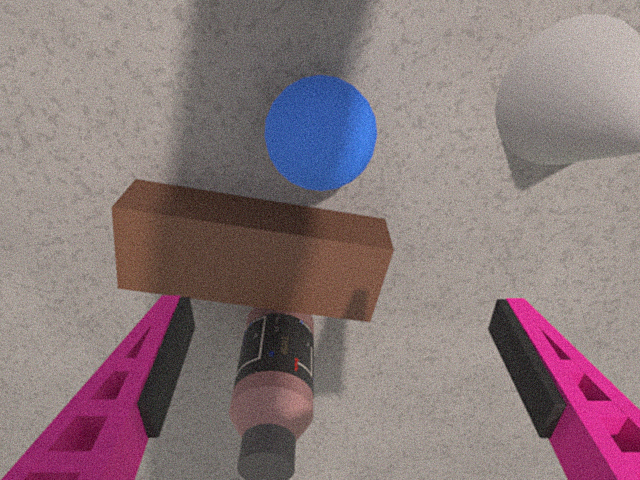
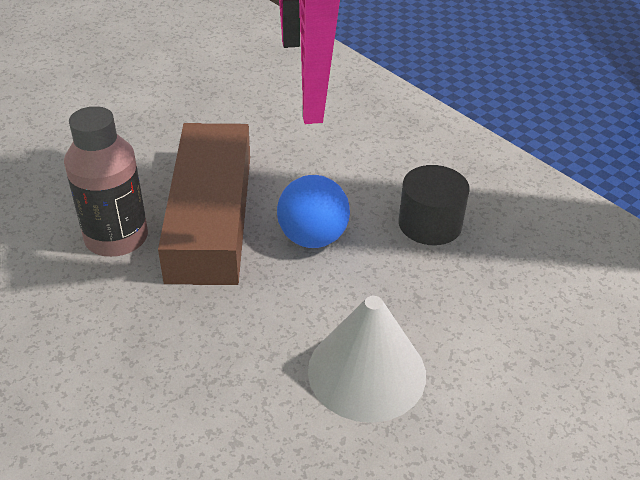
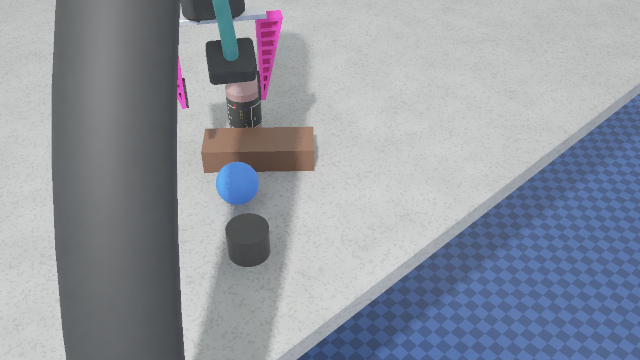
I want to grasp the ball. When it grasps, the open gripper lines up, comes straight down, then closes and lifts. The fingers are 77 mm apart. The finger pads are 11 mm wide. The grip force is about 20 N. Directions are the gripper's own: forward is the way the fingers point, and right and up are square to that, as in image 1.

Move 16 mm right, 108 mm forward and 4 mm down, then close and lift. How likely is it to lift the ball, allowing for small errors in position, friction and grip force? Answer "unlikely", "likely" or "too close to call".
unlikely

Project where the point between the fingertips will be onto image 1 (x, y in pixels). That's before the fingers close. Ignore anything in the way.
[364, 166]

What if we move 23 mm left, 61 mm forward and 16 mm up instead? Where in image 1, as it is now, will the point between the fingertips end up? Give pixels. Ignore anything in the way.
[272, 162]

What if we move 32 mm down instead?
[338, 393]

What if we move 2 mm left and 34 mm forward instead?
[331, 242]

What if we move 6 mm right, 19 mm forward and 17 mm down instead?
[356, 313]

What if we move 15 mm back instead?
[346, 355]

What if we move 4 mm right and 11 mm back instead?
[363, 344]
